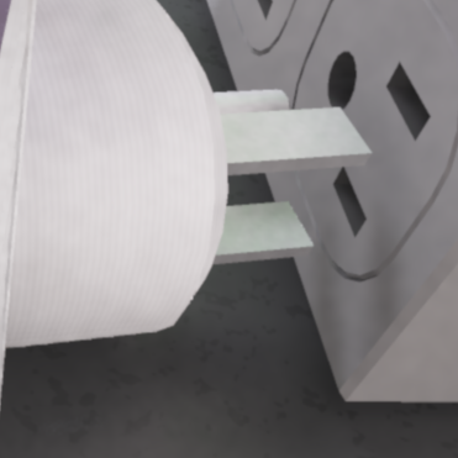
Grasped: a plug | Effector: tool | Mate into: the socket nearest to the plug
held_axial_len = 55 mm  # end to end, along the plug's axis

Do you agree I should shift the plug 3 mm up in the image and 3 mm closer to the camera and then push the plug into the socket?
No. Swing the plug's tail end 4.4 degrees up in the image and 8.9 degrees farther from the camera, pivoting on its tip. Then make that move, and guide it straight in.
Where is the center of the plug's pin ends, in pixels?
(304, 149)
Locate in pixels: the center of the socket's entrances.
(359, 118)
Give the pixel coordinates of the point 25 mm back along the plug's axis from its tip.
(71, 165)
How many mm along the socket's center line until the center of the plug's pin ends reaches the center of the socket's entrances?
4 mm
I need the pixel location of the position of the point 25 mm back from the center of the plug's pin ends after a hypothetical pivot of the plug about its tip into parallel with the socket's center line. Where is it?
(62, 144)
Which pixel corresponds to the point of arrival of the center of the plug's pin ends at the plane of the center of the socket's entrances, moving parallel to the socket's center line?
(342, 150)
